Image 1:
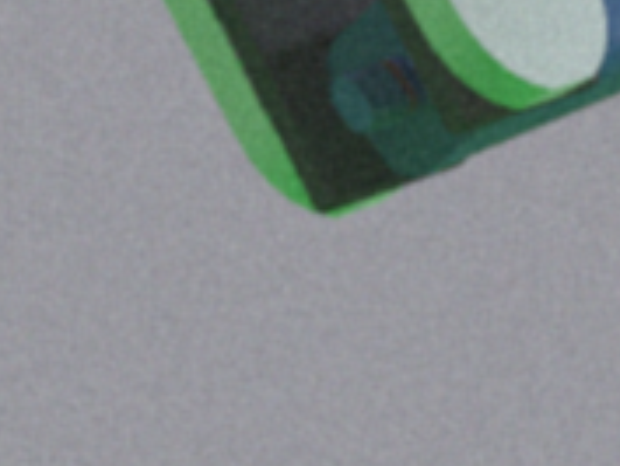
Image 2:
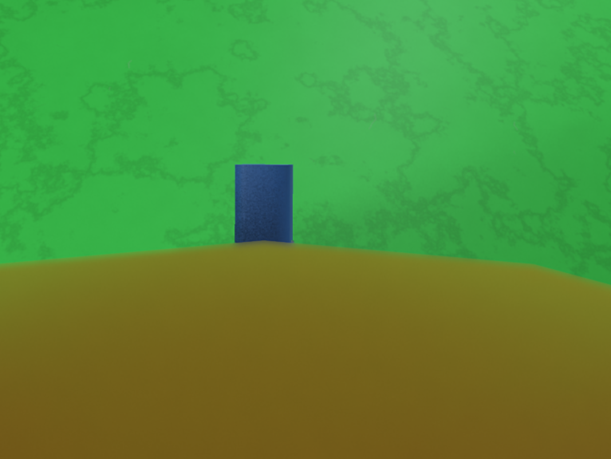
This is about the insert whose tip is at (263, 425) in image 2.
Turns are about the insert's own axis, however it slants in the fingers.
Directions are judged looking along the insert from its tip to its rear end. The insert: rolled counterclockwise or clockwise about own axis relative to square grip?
counterclockwise
